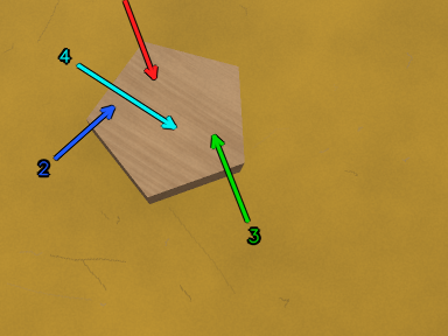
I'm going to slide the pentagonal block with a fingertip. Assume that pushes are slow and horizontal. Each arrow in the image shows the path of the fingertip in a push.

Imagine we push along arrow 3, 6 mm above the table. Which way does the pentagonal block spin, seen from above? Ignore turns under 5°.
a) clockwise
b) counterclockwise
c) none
b
